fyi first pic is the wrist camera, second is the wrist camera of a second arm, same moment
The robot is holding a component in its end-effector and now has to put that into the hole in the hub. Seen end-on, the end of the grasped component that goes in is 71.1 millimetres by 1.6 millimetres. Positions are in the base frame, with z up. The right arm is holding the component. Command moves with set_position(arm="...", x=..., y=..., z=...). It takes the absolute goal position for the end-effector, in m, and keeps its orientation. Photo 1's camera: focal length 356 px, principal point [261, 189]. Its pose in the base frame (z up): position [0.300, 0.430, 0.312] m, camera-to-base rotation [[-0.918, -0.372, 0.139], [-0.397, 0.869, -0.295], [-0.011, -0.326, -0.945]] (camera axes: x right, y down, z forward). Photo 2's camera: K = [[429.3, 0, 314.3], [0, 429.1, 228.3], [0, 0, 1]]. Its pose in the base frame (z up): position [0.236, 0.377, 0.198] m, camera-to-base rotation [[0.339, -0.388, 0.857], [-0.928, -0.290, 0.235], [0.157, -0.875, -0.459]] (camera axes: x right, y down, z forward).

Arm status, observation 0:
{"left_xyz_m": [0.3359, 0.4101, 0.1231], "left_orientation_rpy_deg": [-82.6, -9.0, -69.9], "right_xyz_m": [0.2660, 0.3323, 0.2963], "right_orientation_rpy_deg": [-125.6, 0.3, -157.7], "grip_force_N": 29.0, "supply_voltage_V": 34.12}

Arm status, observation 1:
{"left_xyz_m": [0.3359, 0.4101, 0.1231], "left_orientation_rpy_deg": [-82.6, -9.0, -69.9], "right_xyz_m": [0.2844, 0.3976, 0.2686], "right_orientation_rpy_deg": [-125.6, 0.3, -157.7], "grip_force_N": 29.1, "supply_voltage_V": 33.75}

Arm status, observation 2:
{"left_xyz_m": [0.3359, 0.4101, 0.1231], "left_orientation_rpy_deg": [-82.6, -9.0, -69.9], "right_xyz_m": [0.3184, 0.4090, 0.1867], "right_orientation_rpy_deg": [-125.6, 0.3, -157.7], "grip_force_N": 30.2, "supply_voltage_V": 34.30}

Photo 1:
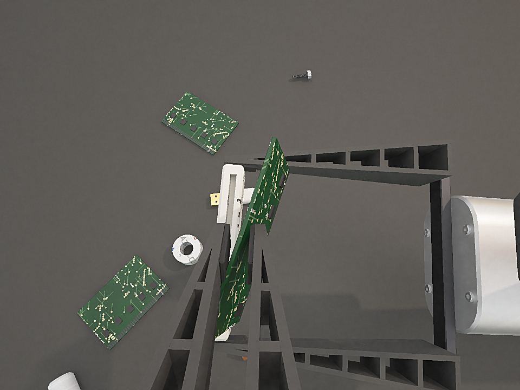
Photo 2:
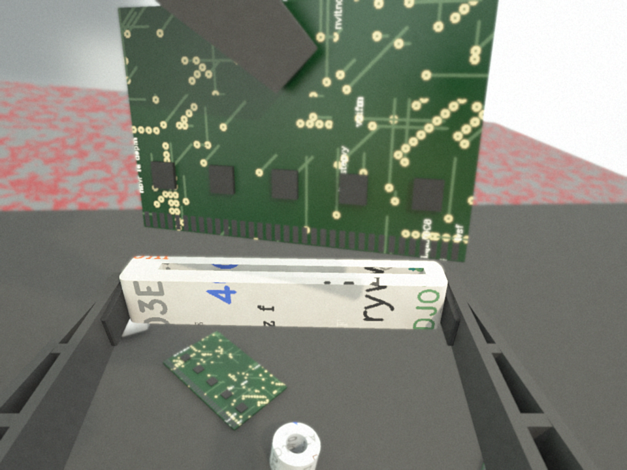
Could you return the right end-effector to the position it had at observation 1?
set_position(arm="right", x=0.2844, y=0.3976, z=0.2686)
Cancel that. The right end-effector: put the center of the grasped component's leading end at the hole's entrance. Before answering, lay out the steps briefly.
Now at [0.3184, 0.4090, 0.1867]
Move by [0.0187, 0.0047, -0.0191]
x: 0.3184 + 0.0187 = 0.3371
y: 0.4090 + 0.0047 = 0.4137
z: 0.1867 - 0.0191 = 0.1676
Final answer: set_position(arm="right", x=0.3371, y=0.4137, z=0.1676)
